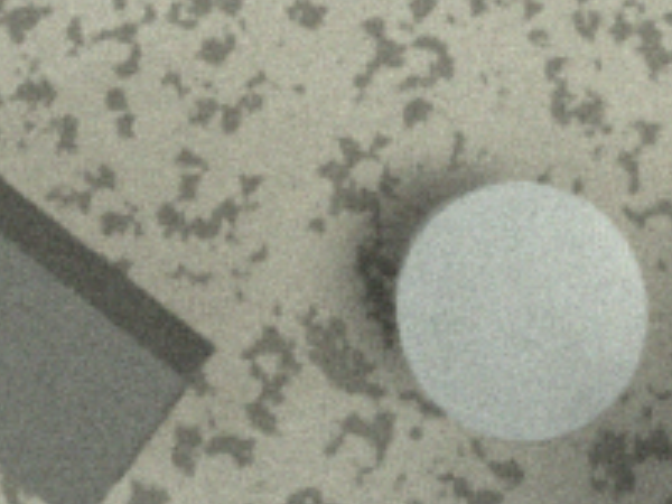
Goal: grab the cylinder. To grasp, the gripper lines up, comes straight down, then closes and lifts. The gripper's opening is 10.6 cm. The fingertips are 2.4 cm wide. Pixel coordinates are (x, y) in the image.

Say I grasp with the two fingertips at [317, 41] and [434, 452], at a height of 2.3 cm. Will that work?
No.
